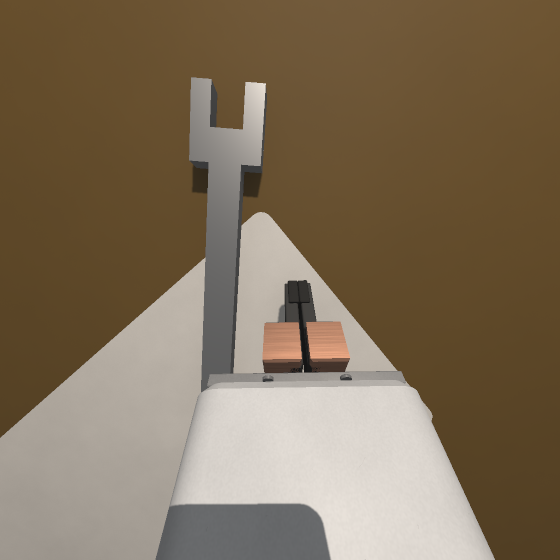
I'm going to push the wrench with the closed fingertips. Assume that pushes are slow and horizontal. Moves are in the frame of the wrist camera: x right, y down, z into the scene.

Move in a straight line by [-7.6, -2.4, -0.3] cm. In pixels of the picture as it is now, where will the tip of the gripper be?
[185, 258]

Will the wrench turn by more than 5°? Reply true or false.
true
